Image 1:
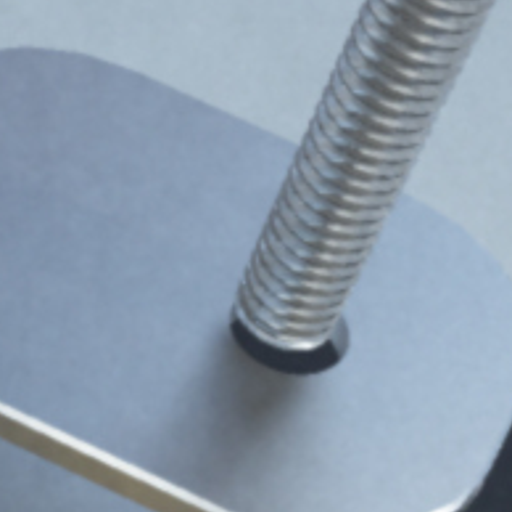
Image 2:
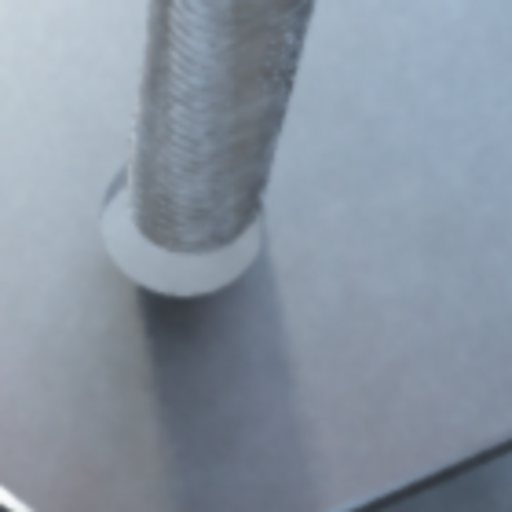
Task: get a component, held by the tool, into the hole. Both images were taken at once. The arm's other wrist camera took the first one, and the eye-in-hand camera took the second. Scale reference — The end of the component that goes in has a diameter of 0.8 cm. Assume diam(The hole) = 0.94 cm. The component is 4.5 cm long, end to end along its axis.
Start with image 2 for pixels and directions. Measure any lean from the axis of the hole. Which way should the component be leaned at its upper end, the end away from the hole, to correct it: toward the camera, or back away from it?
Back away from it
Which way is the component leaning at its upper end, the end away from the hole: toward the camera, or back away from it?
Toward the camera
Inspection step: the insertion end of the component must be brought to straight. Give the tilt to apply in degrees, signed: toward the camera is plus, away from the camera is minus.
7°
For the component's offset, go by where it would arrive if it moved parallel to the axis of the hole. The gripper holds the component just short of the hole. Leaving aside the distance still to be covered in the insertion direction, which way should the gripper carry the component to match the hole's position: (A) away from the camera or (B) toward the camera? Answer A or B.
B
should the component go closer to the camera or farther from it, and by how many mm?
closer to the camera, 1.0 mm
